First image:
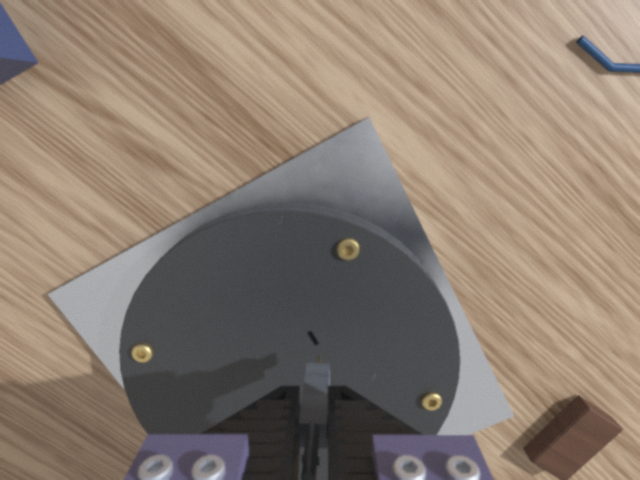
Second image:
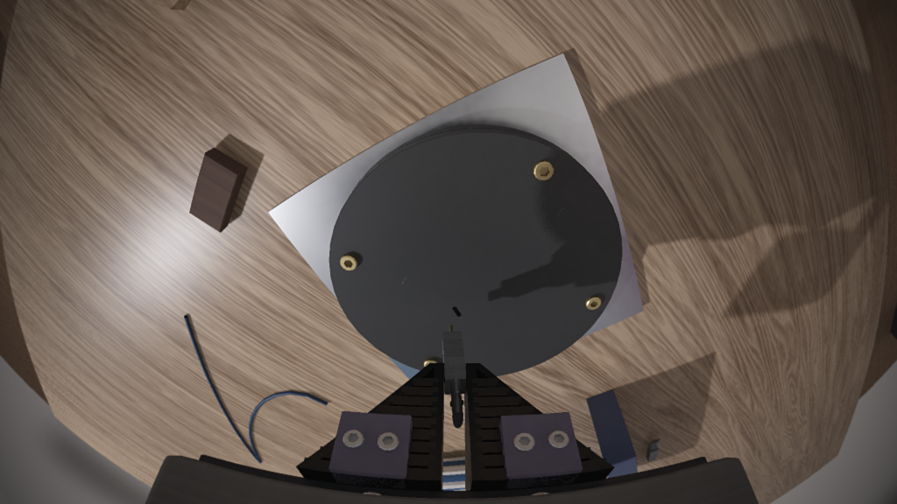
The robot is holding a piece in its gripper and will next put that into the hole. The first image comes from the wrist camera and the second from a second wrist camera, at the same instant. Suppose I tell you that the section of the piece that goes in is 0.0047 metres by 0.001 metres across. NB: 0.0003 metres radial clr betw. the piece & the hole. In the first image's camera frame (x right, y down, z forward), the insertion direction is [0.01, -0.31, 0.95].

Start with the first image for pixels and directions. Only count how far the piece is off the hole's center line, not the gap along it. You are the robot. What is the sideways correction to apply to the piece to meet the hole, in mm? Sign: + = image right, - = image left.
-2.2 mm

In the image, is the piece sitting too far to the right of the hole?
Yes

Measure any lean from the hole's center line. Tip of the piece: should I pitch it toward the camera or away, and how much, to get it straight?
Away, 3°

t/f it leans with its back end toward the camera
false

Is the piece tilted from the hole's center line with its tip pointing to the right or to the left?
right

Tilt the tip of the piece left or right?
Left

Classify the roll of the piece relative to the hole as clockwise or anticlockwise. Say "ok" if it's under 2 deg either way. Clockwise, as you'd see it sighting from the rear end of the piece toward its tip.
clockwise

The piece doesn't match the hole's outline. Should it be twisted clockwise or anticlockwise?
anticlockwise

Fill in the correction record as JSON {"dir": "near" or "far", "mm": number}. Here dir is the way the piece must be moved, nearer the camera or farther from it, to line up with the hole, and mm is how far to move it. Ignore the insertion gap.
{"dir": "near", "mm": 1.1}

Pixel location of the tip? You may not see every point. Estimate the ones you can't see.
[319, 362]

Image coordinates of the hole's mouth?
[312, 338]

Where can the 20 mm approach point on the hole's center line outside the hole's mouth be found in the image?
[311, 378]

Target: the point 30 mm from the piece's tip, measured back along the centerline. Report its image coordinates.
[311, 447]

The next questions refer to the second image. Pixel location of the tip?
[451, 329]

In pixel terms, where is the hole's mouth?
[456, 311]

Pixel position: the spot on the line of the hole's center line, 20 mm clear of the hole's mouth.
[457, 350]

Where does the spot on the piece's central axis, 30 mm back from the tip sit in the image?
[456, 395]

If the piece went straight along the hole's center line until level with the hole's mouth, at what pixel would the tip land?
[451, 309]

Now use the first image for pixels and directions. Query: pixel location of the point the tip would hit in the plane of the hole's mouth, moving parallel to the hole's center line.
[319, 341]

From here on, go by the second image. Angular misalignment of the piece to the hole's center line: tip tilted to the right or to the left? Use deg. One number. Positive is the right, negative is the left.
-3

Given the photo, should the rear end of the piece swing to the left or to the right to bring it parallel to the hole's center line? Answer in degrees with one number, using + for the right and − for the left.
-3
